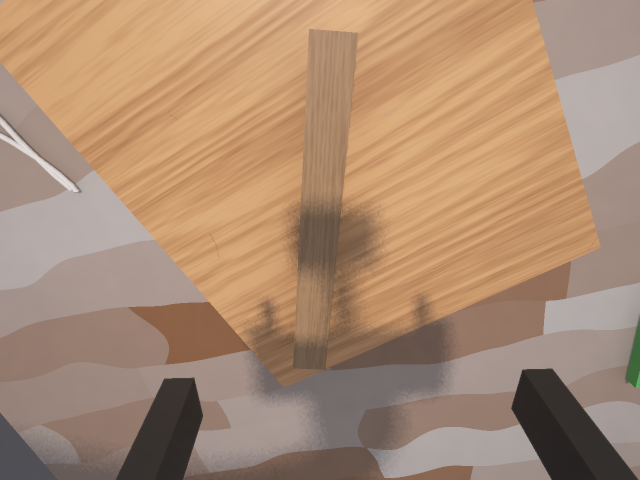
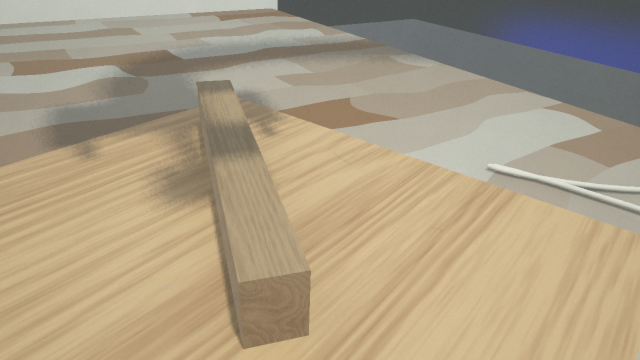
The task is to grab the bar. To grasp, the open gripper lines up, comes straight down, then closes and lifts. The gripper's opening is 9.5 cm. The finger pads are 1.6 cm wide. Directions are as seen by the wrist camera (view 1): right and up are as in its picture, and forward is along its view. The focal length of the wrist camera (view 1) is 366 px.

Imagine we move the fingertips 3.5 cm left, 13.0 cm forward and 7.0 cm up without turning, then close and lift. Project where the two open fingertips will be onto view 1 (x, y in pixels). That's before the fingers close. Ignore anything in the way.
(212, 205) and (356, 201)

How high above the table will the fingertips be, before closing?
0.8 cm

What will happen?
It's held firmly, and lifts cleanly.

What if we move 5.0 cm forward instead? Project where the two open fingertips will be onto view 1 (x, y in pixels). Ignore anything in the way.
(237, 347) and (454, 341)

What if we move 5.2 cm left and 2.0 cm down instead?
(26, 461) and (342, 453)

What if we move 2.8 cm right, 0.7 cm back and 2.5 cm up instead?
(289, 316) and (627, 307)

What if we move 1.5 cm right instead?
(248, 396) and (564, 388)
